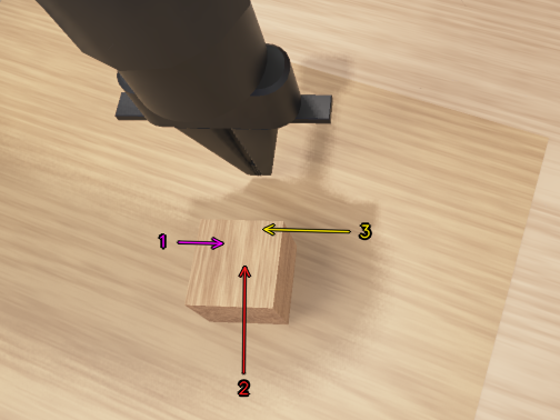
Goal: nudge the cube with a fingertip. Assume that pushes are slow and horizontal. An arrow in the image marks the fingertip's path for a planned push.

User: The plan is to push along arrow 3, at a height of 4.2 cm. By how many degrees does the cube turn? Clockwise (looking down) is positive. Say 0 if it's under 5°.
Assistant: -25
